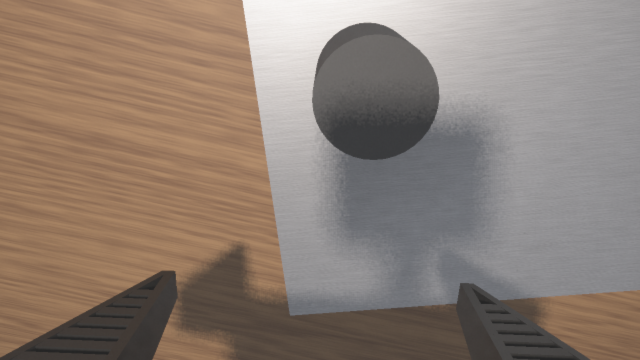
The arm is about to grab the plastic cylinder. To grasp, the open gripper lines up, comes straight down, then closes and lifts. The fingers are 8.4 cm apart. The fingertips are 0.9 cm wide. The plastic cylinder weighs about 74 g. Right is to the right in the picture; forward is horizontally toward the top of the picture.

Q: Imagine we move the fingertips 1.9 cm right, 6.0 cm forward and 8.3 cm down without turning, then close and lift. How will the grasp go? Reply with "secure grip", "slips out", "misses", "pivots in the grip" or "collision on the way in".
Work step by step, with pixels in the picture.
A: Open fingertips: (265, 43) and (471, 52)
Their height above the table: 1.9 cm
Way in: clear.
The fingers overlap it by 3.2 cm from their tips.
Width at the pads: 4.2 cm
Once gripped, the pads press on it about 15° from head-on.
Weight: about 74 g
Center of mass: (370, 85), 1.4 cm horizontally from the middle of where it's gripped
The pads can hold that.
Answer: secure grip
